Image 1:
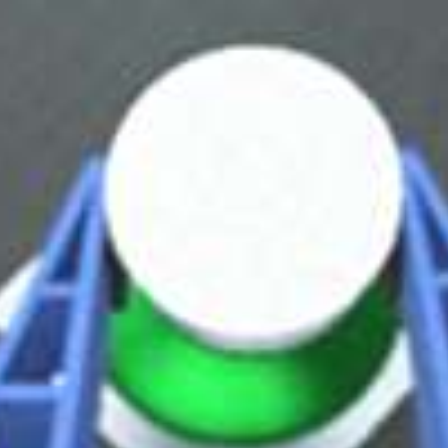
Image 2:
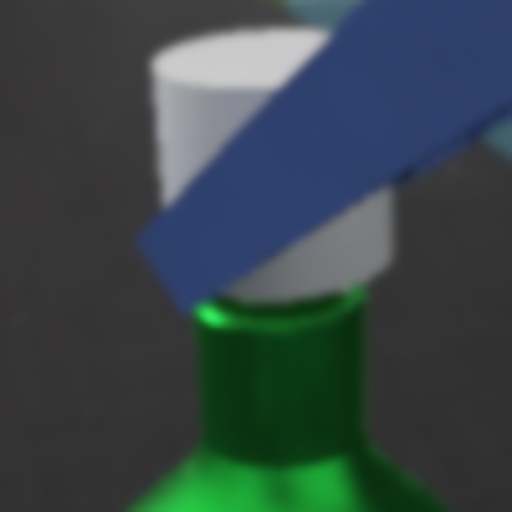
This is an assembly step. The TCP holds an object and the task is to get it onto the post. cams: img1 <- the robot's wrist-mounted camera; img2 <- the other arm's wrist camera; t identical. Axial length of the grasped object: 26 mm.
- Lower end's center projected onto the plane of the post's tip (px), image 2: (281, 293)
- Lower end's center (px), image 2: (280, 255)
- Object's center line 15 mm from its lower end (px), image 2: (275, 143)
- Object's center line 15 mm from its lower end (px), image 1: (253, 209)
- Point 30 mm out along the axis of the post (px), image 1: (261, 185)
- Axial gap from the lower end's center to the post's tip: 5.2 mm
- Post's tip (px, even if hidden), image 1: (251, 237)
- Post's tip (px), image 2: (279, 293)
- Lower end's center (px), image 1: (254, 232)
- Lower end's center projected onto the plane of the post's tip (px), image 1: (252, 239)
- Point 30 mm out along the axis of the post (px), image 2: (272, 64)
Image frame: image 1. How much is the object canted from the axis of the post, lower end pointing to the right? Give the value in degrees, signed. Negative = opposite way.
2
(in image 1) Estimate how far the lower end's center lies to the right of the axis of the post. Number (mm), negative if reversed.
0.2
